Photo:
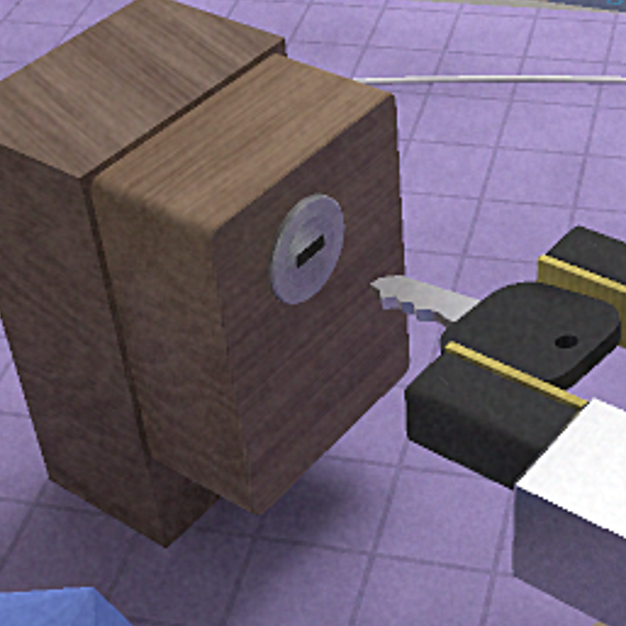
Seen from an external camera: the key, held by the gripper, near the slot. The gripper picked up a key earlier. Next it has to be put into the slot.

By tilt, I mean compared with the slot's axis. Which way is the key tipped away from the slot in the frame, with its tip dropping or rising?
dropping
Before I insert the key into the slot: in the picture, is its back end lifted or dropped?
Lifted
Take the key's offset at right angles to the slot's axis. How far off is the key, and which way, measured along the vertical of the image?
1 mm toward the bottom
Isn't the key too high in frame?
No
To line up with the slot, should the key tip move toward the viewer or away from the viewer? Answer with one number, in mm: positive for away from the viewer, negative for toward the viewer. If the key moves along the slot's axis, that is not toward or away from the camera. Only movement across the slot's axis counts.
-15
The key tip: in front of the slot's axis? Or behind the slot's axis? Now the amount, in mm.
behind, 15 mm
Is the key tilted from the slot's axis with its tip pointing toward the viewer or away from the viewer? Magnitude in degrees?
away, 11°
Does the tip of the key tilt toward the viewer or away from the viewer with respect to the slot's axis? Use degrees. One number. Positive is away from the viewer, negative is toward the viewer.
11
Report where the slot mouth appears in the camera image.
(310, 251)
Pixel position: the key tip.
(375, 286)
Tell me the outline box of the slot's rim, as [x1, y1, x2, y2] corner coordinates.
[295, 232, 325, 269]
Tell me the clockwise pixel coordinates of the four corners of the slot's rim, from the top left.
(295, 256), (323, 232), (325, 245), (296, 269)
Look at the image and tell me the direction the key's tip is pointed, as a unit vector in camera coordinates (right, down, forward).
[-0.72, -0.26, 0.64]
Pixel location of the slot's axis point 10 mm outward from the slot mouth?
(354, 269)
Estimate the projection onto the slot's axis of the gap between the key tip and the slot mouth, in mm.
7 mm
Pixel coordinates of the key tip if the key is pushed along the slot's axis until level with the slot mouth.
(345, 274)
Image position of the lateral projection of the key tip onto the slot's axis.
(341, 264)
